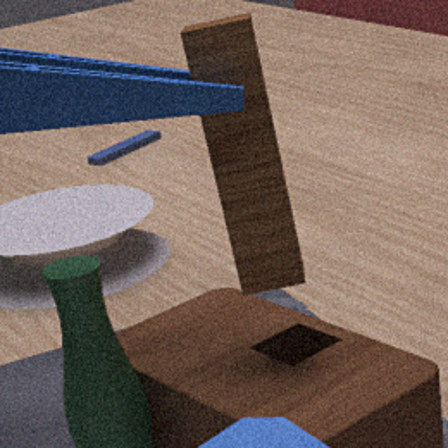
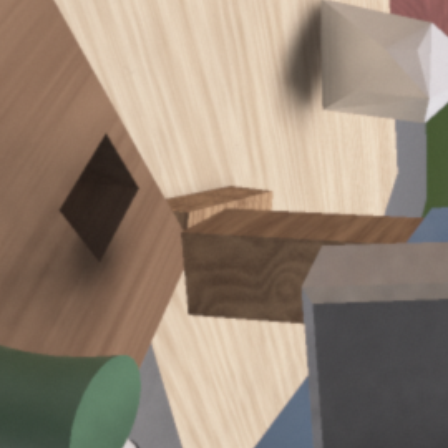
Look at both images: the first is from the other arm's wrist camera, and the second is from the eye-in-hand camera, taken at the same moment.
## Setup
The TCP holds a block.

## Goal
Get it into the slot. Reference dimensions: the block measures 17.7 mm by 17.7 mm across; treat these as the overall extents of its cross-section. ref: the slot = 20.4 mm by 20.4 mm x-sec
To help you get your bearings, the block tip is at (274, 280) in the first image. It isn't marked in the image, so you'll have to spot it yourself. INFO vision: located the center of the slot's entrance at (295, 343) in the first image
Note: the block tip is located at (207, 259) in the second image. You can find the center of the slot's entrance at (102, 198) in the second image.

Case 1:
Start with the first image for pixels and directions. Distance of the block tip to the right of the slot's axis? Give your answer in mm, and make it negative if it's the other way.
-4
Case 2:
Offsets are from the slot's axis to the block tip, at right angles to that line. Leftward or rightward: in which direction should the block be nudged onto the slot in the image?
Rightward
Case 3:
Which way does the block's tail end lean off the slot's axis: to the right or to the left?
Left
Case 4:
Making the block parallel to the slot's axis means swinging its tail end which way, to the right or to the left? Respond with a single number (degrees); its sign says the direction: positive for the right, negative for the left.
4
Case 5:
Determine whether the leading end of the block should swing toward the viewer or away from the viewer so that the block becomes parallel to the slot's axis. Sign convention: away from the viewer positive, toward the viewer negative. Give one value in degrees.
6
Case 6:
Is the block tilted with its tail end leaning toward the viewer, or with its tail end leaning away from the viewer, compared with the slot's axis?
Away
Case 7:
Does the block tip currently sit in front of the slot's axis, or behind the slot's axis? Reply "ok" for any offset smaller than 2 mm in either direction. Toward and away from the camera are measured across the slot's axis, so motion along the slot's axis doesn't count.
In front
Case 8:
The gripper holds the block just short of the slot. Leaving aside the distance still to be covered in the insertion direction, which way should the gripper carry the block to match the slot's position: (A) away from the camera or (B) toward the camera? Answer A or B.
A
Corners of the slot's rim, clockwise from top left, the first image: (248, 347), (298, 322), (343, 339), (292, 366)
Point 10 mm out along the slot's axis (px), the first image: (291, 313)
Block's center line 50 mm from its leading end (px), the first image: (233, 101)
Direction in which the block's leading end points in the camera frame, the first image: [0.19, 0.89, 0.41]
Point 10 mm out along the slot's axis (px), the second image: (146, 203)
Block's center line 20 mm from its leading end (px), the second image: (296, 264)
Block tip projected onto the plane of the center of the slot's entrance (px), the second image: (93, 244)
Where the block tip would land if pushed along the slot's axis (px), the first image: (285, 359)
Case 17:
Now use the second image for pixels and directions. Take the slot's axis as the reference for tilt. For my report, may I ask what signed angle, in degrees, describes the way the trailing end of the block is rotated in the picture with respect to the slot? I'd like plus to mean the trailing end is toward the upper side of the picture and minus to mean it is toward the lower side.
+4°
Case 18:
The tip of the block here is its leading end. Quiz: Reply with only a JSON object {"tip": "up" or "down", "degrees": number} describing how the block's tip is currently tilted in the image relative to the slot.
{"tip": "down", "degrees": 4}
